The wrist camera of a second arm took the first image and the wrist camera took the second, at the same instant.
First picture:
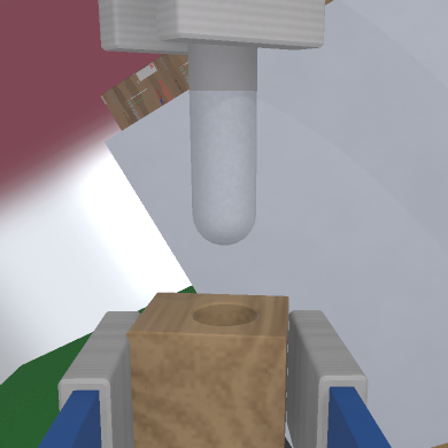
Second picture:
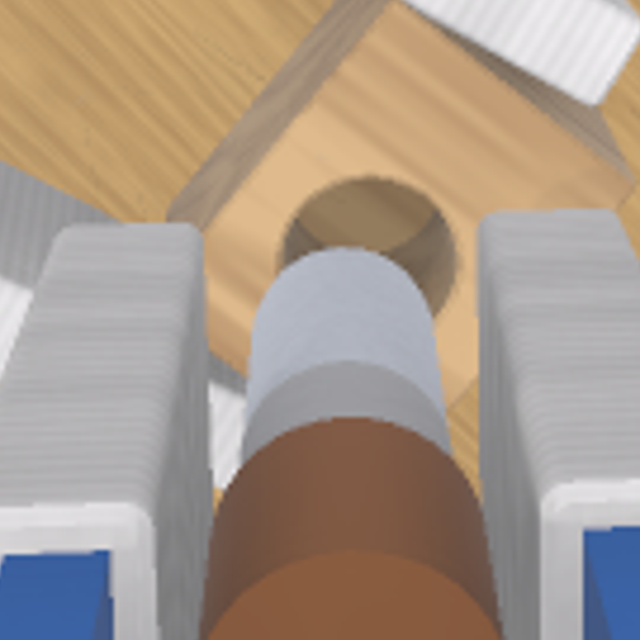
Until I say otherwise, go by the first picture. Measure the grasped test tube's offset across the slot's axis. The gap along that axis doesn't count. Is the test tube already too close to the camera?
Yes
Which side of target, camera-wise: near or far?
Near.
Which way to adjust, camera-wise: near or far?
Far.
